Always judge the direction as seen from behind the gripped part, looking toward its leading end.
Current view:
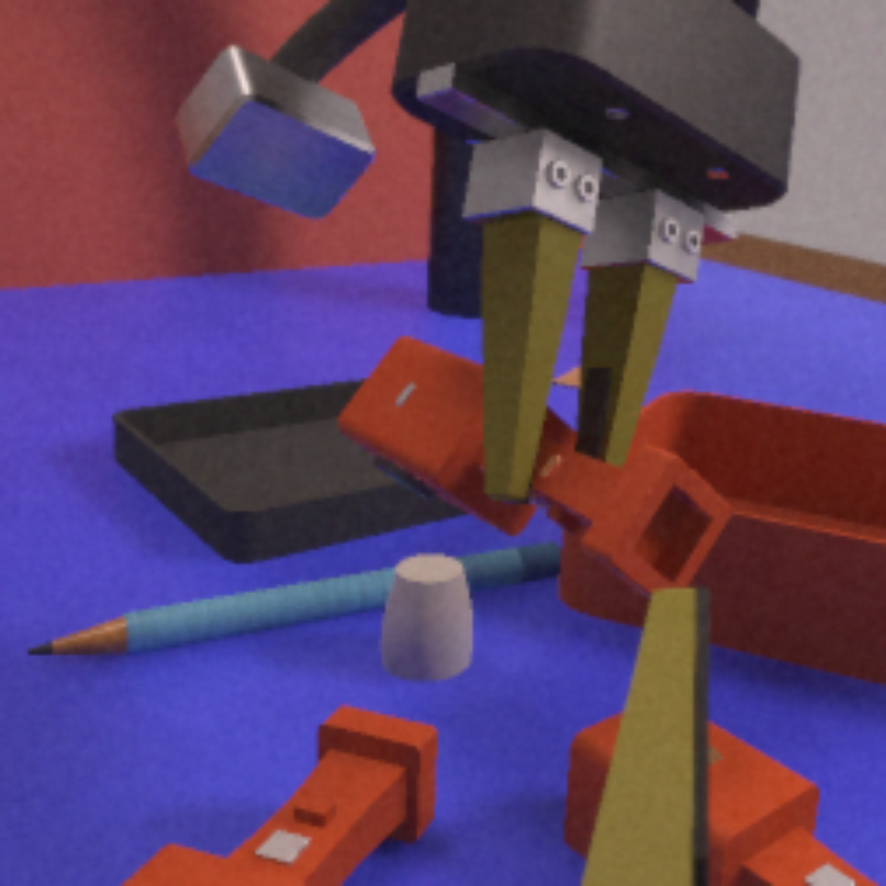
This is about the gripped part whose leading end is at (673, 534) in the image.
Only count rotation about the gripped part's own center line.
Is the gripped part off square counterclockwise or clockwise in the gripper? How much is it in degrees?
Counterclockwise, 20°

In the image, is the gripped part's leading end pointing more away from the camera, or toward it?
Toward

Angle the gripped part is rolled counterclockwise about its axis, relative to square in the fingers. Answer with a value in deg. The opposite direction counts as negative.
20
